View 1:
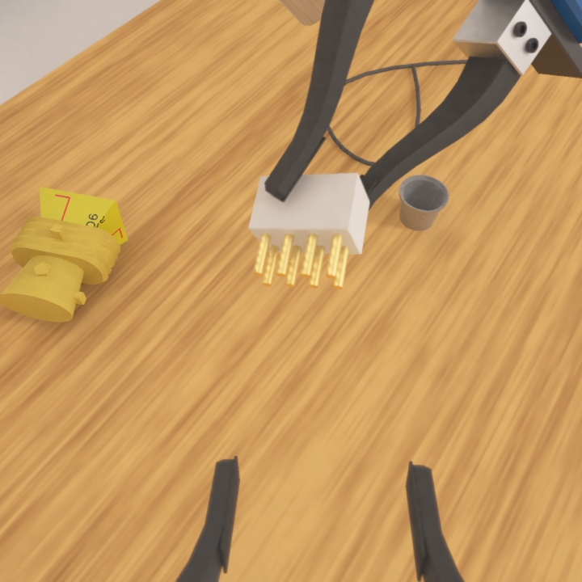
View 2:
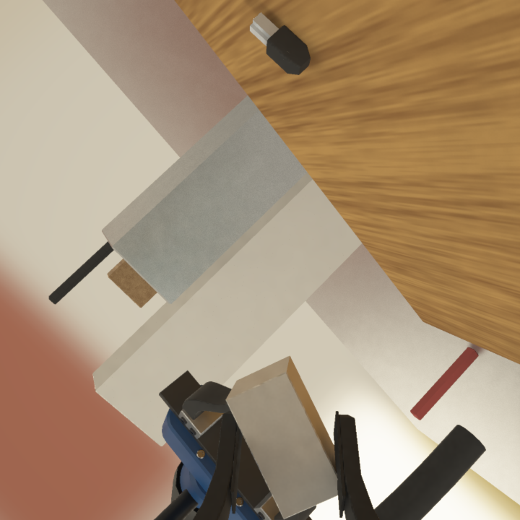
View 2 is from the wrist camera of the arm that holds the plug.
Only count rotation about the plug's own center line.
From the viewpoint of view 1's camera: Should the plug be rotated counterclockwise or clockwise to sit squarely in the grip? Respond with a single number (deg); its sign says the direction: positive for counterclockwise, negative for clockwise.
27
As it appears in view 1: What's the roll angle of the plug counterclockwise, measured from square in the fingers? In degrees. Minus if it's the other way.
-27
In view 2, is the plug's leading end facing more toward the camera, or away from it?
Away
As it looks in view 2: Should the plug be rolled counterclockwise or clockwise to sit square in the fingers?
Clockwise
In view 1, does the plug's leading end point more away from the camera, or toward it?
Toward
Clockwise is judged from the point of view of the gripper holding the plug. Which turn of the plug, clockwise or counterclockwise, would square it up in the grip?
Clockwise
